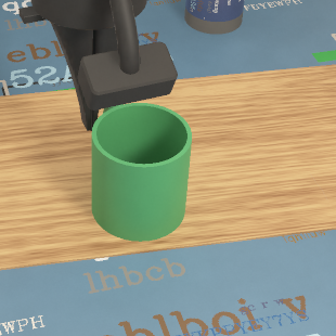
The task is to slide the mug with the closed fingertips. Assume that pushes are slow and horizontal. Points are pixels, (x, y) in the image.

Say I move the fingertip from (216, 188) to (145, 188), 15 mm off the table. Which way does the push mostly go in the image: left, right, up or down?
left

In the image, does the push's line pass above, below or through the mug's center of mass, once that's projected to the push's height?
Through it

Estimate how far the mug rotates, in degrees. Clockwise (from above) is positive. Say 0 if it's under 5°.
0
